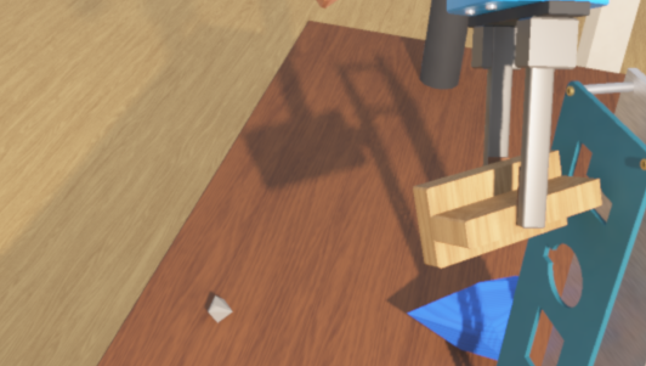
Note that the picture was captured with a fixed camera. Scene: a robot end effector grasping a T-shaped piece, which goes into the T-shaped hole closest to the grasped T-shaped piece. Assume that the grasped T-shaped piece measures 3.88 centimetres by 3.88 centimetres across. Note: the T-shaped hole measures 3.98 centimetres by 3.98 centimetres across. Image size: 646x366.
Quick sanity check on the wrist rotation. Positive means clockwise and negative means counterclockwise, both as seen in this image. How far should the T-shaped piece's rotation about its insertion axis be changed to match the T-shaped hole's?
27°

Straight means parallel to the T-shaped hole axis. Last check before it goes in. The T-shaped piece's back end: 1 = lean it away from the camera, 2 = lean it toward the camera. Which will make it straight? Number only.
1

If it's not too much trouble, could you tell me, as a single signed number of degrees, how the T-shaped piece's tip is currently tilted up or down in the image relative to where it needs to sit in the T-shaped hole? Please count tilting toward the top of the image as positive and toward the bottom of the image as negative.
+9°

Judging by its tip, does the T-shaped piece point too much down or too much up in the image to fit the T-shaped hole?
up

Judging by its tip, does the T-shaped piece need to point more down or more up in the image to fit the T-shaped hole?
down

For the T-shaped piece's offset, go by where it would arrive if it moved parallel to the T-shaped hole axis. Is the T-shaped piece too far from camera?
No

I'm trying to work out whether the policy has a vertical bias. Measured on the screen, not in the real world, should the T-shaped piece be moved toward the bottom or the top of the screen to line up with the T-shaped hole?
Bottom

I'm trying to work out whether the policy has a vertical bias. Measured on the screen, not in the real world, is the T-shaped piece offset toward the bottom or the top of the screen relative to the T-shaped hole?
Top

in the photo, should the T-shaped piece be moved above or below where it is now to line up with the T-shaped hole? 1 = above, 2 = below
2
